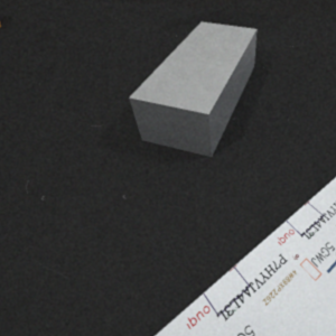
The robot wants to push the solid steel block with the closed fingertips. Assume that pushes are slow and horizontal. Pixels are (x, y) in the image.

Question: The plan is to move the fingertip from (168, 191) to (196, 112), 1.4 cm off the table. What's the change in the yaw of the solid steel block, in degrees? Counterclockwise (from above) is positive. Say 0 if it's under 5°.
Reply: 0
